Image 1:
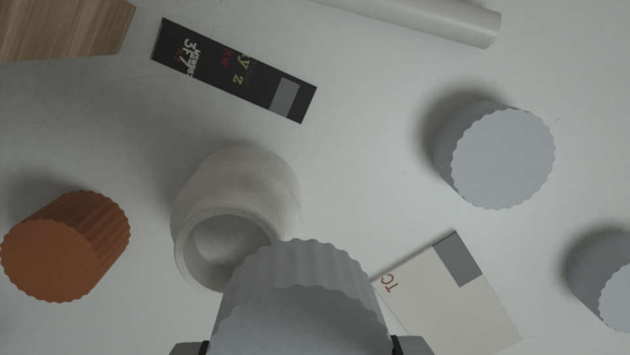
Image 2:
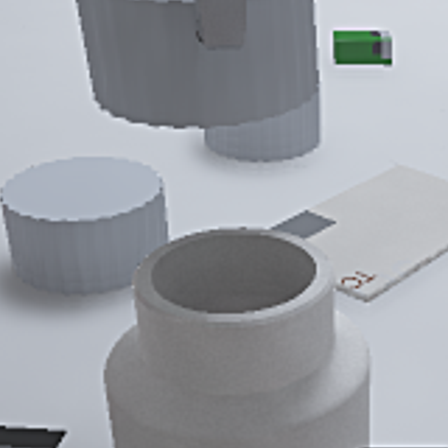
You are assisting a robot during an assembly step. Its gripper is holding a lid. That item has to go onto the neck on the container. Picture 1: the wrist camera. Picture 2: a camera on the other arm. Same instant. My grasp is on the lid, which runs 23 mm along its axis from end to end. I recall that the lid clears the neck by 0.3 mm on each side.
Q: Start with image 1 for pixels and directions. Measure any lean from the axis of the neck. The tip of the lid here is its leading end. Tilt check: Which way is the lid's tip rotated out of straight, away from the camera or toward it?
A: The tip is rotated 2.6° away from the camera.

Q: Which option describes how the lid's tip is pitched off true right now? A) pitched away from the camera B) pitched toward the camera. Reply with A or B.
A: A

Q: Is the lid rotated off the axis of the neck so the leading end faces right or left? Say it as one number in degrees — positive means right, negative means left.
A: -0.3
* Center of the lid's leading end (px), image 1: [299, 308]
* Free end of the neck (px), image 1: [228, 255]
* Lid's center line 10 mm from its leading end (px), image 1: [299, 331]
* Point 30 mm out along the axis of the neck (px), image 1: [211, 310]
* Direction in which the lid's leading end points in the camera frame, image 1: [-0.05, -0.28, 0.96]
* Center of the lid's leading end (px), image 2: [209, 88]
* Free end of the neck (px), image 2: [235, 270]
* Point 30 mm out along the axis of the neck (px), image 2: [225, 125]
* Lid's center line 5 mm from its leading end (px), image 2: [206, 63]
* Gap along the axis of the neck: 28.4 mm
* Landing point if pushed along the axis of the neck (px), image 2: [218, 215]
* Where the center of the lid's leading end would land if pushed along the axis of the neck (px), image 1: [298, 256]
